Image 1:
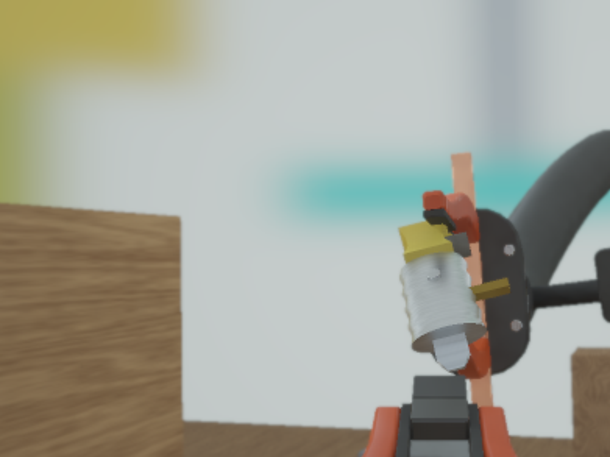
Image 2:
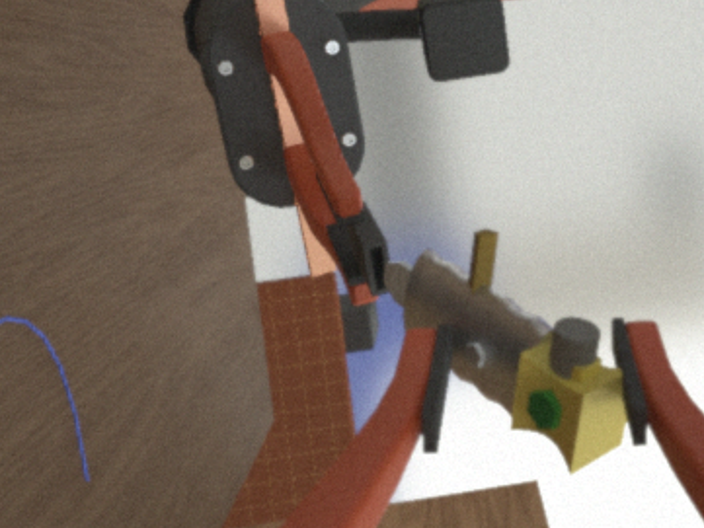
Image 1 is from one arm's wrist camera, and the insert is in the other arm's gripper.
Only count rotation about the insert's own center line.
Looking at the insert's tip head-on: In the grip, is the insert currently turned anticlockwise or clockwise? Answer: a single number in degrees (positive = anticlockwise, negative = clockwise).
13
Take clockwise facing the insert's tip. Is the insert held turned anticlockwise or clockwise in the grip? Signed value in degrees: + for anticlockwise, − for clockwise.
13
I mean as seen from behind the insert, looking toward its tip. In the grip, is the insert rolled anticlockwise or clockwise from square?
Clockwise
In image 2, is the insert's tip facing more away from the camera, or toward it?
Away
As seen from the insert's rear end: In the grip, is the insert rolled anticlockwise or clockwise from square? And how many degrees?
Clockwise, 13 degrees
